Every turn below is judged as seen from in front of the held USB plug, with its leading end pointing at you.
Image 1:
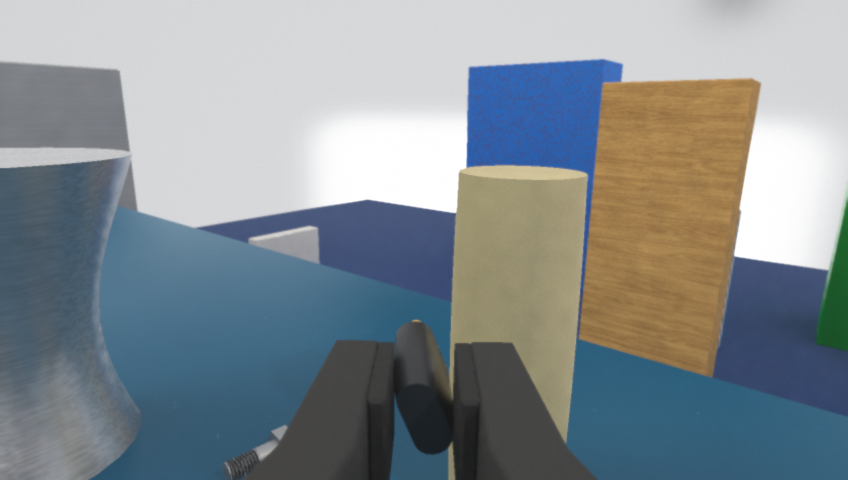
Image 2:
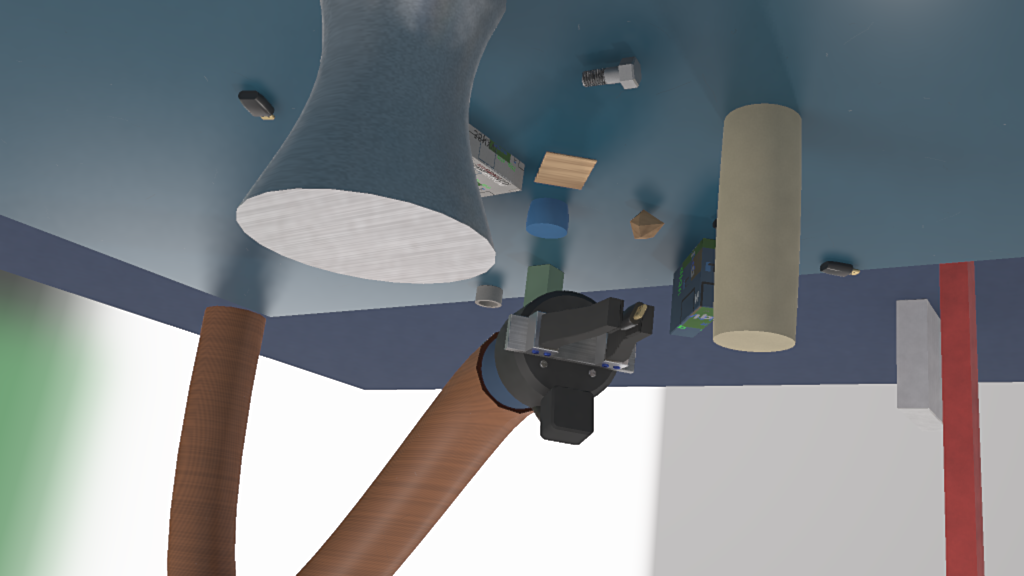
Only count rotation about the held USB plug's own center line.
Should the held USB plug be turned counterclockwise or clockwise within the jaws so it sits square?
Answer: counterclockwise

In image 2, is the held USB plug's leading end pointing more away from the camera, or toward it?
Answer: toward
